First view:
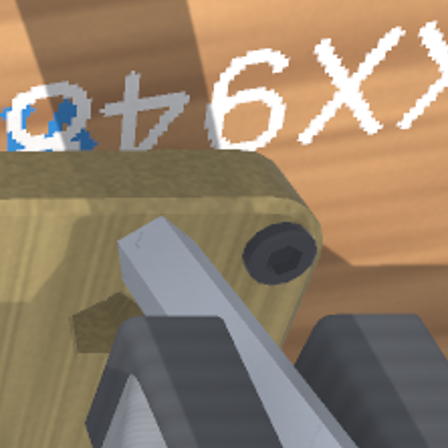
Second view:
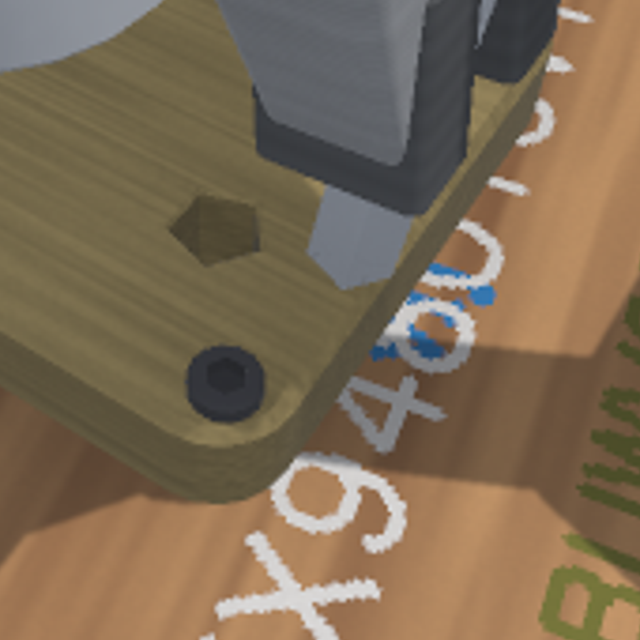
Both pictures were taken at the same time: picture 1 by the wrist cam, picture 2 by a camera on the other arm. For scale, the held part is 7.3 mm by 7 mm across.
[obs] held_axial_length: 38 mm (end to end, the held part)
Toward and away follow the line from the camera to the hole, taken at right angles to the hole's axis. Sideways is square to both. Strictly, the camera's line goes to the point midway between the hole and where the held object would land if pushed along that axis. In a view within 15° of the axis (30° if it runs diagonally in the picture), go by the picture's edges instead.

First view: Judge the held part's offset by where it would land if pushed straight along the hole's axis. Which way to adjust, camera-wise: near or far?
Far.
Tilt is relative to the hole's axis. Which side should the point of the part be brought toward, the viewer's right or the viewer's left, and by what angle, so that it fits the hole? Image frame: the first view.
The viewer's right, 4°
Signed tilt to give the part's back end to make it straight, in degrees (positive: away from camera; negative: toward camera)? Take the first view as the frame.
+5°
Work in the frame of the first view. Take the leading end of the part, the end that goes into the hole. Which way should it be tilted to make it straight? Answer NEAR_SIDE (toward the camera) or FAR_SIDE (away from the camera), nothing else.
NEAR_SIDE
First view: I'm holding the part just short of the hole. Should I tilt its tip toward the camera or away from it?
Toward the camera.
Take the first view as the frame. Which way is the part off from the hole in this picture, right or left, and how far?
Right, 6.8 mm
